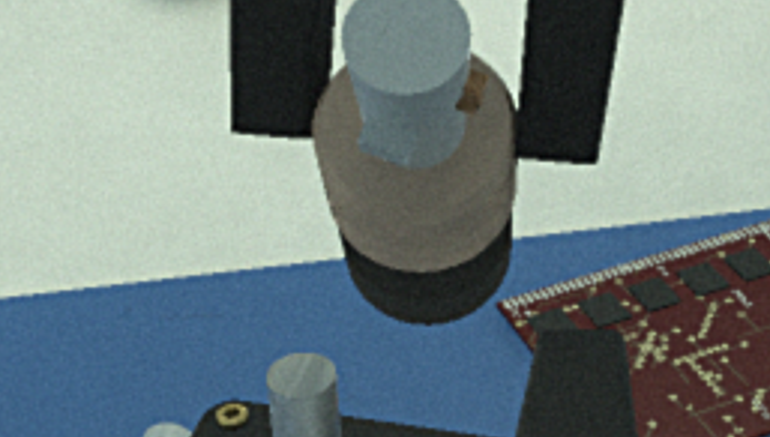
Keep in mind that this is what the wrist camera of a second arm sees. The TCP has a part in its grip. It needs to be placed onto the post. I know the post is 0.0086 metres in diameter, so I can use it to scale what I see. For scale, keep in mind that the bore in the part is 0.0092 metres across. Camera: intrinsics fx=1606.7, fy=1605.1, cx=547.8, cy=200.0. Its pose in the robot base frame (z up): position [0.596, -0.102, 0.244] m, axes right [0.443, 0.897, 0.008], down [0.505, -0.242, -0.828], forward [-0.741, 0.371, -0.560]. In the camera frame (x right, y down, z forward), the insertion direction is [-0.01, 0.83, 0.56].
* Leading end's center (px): (428, 246)
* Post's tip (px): (301, 374)
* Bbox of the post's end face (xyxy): [266, 352, 335, 397]
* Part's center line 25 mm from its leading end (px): (420, 168)
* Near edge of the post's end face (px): (301, 397)
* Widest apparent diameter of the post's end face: 70 px
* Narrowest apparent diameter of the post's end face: 44 px
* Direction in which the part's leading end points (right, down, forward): [-0.03, 0.36, 0.93]
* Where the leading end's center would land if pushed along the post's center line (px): (432, 342)
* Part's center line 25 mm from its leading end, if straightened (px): (421, 66)
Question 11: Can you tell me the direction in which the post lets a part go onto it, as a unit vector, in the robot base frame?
[0.00, 0.00, -1.00]
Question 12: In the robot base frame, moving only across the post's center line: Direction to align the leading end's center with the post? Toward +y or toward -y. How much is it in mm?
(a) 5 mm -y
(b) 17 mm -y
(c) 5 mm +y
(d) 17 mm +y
b
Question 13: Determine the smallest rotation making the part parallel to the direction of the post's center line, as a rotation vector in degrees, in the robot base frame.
[-14, -32, 0]
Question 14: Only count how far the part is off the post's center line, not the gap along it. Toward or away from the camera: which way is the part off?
Away from the camera
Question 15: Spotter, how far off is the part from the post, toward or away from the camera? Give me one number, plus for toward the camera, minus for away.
-4 mm
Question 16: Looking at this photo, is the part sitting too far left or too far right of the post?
It's sitting too far right.
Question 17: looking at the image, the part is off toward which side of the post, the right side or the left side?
the right side
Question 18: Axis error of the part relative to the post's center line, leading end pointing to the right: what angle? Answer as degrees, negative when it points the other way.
2.9
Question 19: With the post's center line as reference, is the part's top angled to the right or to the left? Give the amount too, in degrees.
2.9° left
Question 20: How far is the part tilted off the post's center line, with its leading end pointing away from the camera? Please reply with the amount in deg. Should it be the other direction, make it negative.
34.7
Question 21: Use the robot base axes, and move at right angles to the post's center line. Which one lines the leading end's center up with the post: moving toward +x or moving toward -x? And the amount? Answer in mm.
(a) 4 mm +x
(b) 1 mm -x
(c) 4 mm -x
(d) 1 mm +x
b
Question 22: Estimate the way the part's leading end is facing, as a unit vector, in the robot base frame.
[-0.52, 0.23, -0.82]
